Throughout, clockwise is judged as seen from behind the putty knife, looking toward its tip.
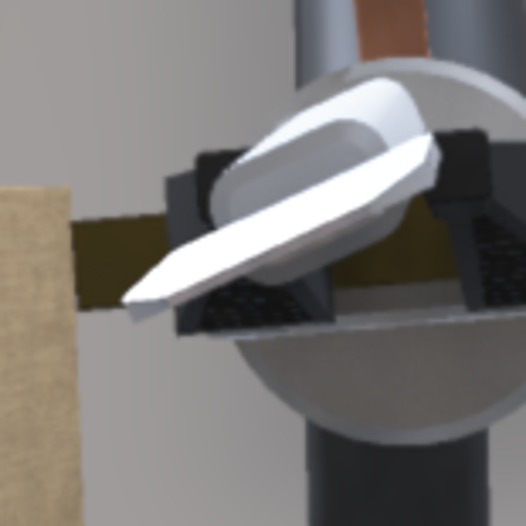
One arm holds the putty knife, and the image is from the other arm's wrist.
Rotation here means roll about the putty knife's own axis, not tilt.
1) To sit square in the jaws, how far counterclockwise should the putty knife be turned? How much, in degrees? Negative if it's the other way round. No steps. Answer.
+20
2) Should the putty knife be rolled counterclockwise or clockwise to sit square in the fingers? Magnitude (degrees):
20° counterclockwise
